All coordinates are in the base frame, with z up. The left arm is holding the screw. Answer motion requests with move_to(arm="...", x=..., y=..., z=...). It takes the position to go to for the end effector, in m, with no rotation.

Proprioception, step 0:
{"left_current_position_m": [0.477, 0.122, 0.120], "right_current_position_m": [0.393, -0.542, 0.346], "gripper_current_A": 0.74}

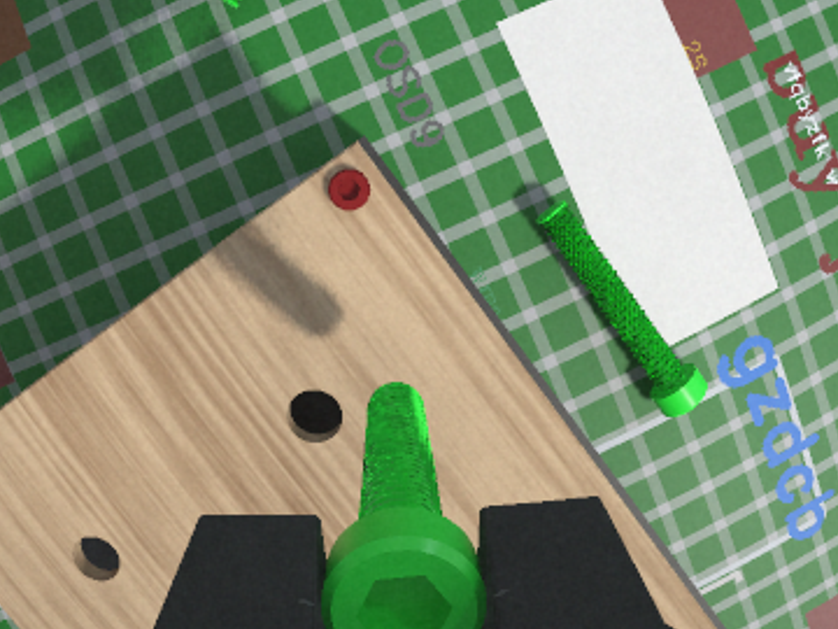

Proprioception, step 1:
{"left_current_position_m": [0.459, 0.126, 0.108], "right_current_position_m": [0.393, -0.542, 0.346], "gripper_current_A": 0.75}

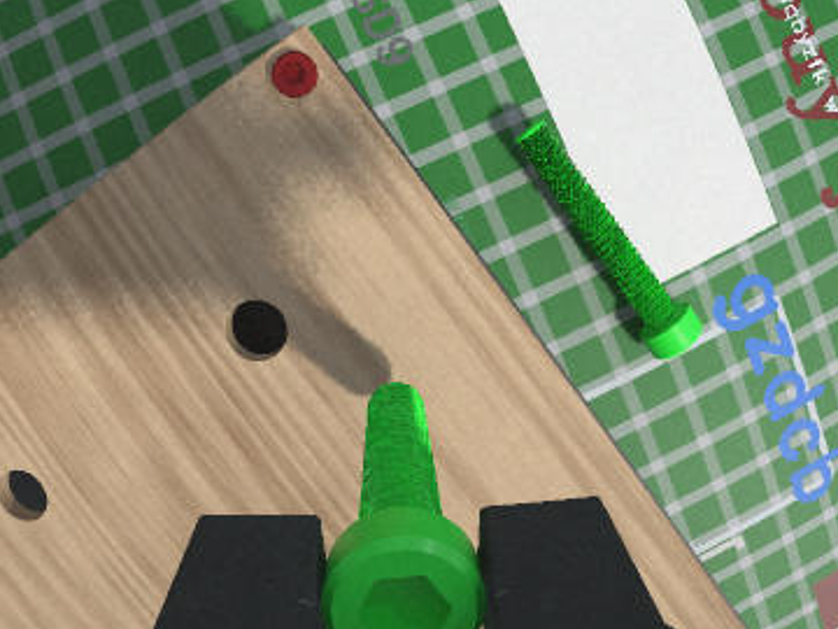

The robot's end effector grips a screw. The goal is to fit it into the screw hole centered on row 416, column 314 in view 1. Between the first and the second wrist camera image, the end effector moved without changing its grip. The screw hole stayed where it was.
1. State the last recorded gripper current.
0.75 A
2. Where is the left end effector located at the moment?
[0.459, 0.126, 0.108]
